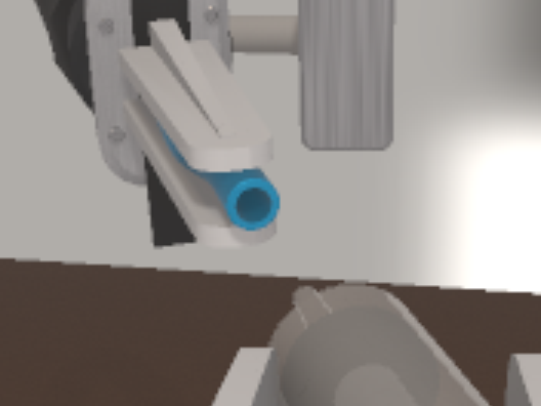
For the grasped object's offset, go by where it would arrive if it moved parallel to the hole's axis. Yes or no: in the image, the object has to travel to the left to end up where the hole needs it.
Yes
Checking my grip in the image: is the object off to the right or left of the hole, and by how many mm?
Right, 3 mm
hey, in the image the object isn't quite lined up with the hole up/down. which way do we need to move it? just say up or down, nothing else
up
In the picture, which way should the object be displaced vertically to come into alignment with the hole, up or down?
Up
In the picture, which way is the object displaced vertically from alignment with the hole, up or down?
Down
